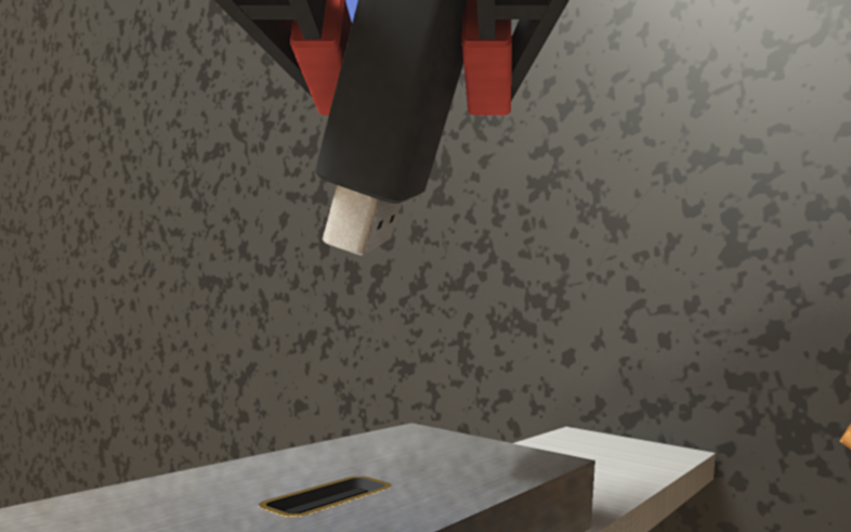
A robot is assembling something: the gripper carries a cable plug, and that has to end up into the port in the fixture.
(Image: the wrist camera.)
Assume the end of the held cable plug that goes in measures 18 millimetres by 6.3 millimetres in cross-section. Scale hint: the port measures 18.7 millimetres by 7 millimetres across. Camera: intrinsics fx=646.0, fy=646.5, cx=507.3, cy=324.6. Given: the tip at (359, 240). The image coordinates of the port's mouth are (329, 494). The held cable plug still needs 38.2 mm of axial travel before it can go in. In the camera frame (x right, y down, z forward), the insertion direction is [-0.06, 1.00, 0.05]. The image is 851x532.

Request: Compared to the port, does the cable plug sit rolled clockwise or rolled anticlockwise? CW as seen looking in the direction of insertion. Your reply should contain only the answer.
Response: Anticlockwise

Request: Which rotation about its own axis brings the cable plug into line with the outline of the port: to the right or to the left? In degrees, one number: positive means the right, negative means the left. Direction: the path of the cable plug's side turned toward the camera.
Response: -32

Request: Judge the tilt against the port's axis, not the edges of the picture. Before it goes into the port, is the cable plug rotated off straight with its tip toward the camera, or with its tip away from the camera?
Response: It's rotated with its tip away from the camera.

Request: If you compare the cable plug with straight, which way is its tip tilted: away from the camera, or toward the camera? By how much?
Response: Away from the camera, 17 degrees

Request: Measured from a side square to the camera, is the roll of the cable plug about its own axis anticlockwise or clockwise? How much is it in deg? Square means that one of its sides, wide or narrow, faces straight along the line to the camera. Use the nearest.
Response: 12° clockwise

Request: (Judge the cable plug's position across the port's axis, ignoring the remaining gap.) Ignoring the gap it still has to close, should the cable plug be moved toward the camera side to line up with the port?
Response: Yes

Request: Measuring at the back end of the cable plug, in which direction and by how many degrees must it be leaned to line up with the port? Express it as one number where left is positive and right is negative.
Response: +12°

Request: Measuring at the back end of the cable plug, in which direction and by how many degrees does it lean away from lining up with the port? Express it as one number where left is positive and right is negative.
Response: -12°
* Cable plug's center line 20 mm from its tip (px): (396, 108)
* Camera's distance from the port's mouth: 10.3 cm
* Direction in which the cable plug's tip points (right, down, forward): [-0.33, 0.91, 0.27]
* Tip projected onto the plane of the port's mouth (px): (347, 488)
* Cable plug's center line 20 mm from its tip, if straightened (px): (365, 106)
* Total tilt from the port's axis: 21°
